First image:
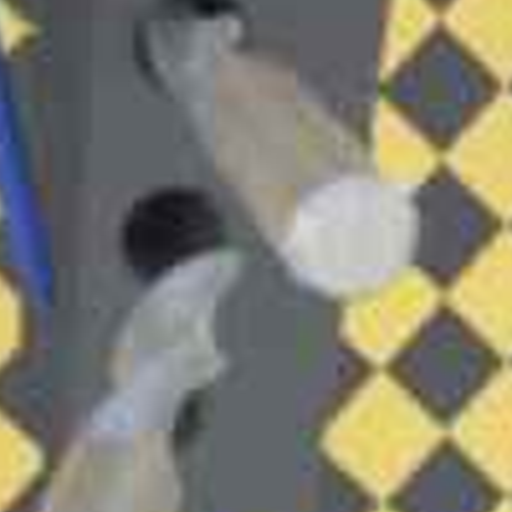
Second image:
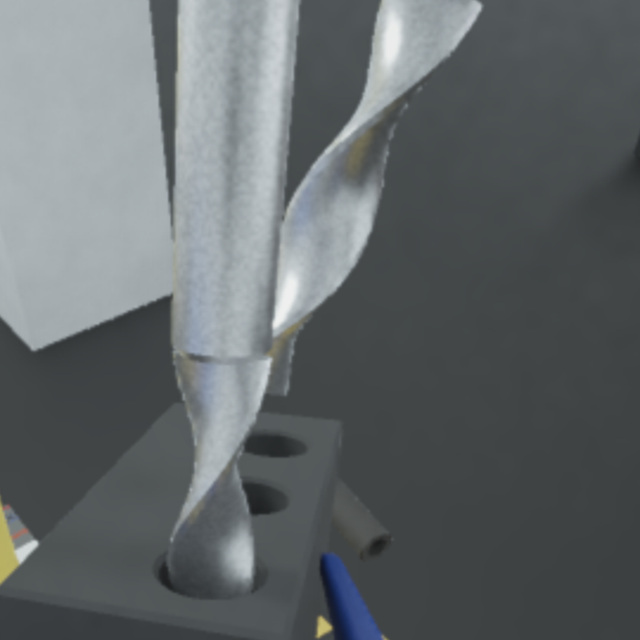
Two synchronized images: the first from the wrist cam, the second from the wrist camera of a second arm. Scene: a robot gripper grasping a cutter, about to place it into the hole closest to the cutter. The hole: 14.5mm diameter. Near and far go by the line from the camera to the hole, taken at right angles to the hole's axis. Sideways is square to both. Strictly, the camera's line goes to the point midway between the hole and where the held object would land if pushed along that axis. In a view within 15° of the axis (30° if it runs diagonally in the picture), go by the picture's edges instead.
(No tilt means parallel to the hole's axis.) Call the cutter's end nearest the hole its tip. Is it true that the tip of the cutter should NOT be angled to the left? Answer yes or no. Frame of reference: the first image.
no
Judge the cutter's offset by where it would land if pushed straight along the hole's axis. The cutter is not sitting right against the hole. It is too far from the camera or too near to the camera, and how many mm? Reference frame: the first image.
Too near to the camera, by 2 mm.
